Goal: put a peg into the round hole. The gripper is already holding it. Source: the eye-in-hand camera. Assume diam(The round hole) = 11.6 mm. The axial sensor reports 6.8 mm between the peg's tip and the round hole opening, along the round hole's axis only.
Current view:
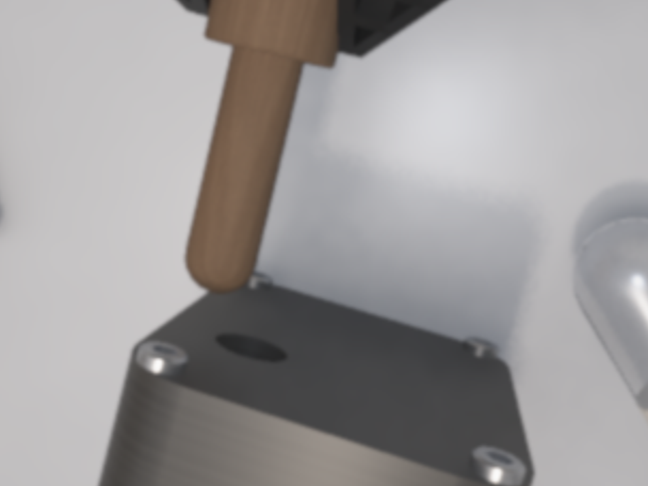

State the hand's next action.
Shift the peg 8.0 mm right and 0.6 mm to the near side. Then slide it straight in.
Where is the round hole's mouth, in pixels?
[251, 347]
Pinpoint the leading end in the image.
[212, 291]
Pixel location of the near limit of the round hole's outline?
[249, 358]
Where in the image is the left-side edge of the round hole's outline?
[215, 337]
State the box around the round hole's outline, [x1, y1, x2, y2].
[215, 333, 287, 361]
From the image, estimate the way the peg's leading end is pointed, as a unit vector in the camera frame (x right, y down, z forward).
[-0.23, 0.97, 0.10]
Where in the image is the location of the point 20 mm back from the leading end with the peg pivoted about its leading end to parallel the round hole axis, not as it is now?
[244, 167]
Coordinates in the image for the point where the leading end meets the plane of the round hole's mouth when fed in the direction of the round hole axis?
[202, 333]
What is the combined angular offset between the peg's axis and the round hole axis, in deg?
1
